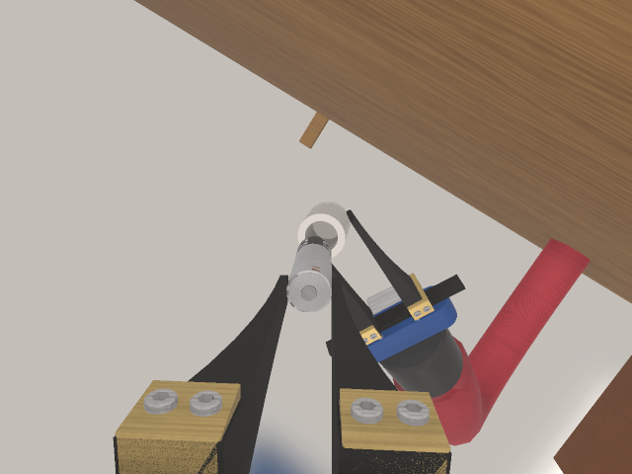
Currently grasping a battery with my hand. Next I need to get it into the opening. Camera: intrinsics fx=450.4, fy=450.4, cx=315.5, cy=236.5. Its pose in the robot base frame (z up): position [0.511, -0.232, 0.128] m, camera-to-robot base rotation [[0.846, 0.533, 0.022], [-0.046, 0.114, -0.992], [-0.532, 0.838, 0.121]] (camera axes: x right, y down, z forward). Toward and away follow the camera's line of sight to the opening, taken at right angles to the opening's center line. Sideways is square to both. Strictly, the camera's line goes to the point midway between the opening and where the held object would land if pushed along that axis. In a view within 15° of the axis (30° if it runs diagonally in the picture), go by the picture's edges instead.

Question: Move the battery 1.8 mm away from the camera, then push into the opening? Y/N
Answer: No. That move goes the wrong way. Swing the battery's tail end 5 degrees left and 8 degrees away from the camera, pivoting on its tip. Shift the battery 1.8 mm toward the camera. Then guide it straight in.
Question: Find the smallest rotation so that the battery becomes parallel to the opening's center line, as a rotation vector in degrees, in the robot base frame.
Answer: [8, -1, 4]
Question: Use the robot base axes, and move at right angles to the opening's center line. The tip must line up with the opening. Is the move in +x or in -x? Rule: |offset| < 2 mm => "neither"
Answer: neither
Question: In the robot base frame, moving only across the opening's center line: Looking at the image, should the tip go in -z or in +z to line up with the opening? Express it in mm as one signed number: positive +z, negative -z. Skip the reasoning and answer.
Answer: -1.7
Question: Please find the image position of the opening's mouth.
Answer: [321, 237]
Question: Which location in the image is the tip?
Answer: [314, 252]
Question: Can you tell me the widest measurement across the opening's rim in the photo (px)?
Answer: 33
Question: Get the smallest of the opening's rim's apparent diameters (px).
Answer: 31
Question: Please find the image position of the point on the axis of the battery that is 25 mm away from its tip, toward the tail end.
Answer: [312, 265]
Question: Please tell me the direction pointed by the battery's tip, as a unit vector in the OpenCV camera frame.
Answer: [0.03, -0.21, 0.98]
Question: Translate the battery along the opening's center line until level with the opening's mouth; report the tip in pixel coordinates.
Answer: [320, 240]
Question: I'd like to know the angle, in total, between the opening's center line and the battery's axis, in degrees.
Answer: 9
